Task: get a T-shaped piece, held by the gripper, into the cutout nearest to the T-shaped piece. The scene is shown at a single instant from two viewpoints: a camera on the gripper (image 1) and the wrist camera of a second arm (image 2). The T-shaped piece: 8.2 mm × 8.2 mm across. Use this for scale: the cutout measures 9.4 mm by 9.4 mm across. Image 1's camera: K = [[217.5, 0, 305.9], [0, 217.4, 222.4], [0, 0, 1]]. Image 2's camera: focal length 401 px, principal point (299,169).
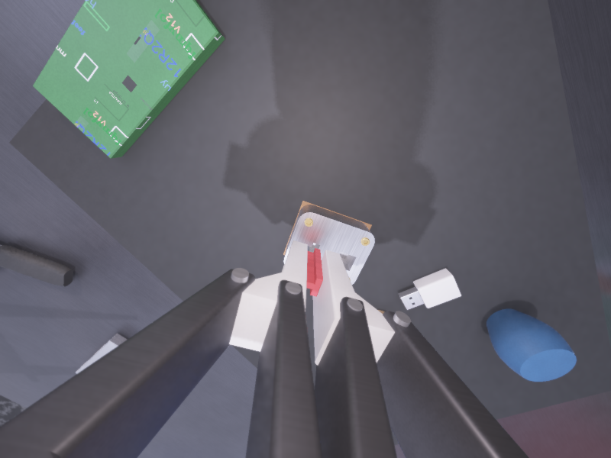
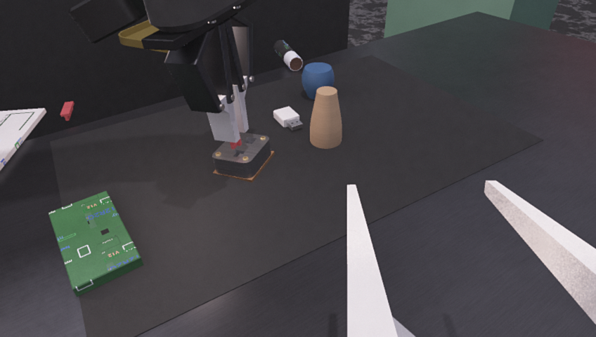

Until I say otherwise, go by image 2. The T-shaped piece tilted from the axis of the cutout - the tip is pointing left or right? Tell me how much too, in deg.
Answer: Can't tell exactly from this view: somewhere between 22° left and 6° right. A closer look or another angle would help.
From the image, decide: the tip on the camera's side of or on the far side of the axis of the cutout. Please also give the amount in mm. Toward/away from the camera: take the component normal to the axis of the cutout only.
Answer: 0.7 mm to the far side
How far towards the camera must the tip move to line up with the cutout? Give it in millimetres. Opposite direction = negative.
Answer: +0.7
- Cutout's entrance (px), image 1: (309,249)
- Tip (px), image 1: (310,253)
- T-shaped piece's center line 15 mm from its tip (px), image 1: (310,269)
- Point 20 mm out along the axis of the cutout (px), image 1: (309,269)
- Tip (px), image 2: (235,146)
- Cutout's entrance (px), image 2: (237,153)
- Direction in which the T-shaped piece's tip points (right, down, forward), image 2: [0.10, 0.81, 0.58]
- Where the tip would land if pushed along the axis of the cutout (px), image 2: (236,153)
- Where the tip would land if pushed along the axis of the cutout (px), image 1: (310,248)
